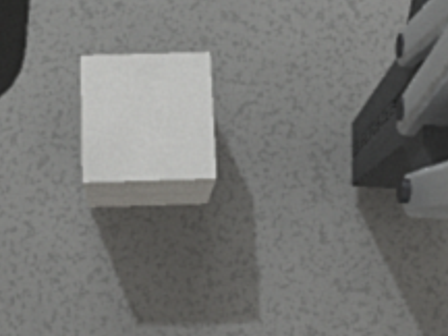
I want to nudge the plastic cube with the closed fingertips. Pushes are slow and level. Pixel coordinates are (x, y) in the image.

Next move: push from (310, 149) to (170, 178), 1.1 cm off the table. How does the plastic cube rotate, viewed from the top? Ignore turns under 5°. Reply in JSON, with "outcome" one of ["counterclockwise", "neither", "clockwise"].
{"outcome": "clockwise"}

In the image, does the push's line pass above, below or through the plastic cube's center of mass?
Below it

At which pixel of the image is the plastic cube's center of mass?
(146, 133)

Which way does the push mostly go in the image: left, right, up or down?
left
